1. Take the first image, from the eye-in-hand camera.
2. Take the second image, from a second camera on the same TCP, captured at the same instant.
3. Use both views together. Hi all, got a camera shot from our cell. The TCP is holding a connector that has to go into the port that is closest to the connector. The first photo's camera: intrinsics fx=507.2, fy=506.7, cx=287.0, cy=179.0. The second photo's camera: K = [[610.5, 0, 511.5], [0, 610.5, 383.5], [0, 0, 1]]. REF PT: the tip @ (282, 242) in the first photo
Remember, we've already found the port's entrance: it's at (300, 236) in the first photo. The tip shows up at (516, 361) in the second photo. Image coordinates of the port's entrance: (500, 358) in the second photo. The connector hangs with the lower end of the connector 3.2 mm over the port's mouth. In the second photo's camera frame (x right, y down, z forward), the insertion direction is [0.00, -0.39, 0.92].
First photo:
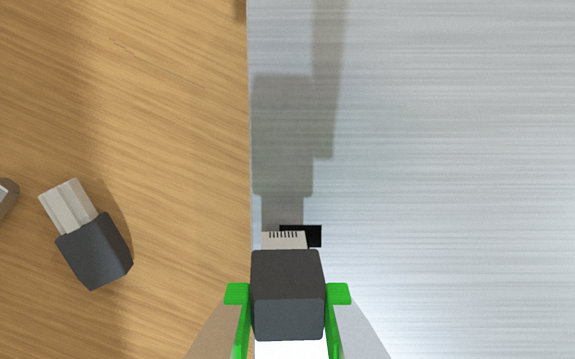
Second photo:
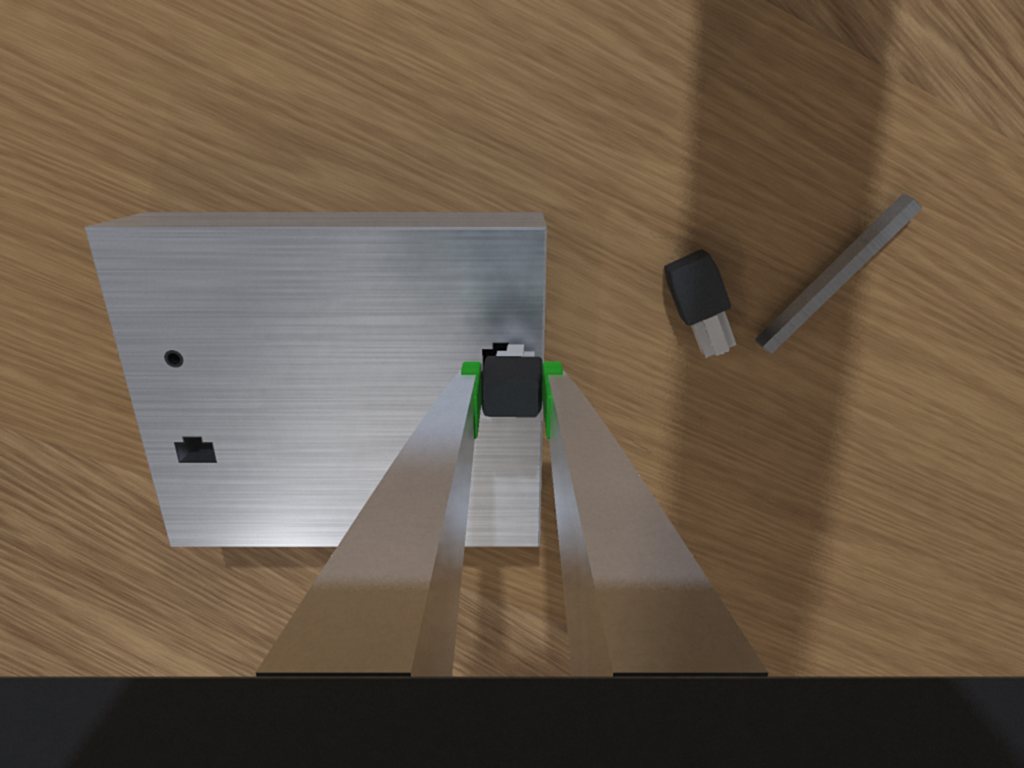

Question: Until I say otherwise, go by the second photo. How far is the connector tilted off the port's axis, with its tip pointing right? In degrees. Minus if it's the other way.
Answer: +3
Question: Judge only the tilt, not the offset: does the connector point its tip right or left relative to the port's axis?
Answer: Right
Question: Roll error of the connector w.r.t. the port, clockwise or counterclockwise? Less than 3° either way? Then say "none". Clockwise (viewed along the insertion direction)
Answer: none
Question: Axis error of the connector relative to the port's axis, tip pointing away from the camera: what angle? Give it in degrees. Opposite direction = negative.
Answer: +5
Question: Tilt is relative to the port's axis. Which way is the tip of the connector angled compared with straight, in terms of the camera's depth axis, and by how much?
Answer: Away from the camera, 5°
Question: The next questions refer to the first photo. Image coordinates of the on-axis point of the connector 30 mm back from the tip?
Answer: (287, 304)
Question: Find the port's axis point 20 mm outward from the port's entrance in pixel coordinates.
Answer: (302, 265)
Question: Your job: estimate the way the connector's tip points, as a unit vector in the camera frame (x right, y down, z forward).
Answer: [-0.05, -0.33, 0.94]
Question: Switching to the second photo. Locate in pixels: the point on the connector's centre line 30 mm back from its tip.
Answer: (511, 391)
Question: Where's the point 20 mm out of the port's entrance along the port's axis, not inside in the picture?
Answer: (499, 383)
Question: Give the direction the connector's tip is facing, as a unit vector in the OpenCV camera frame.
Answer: [0.05, -0.31, 0.95]
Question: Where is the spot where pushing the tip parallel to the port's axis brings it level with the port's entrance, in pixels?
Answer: (515, 357)
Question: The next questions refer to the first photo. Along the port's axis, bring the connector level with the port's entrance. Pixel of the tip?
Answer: (282, 237)
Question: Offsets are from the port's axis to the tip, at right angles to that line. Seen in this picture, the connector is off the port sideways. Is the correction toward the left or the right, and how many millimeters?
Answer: Toward the right, 4.9 mm
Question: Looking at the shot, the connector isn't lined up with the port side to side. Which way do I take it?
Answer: Right
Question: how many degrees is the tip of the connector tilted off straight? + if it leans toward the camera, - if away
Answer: +5°
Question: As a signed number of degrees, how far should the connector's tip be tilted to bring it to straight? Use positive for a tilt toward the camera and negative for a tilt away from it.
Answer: -5°
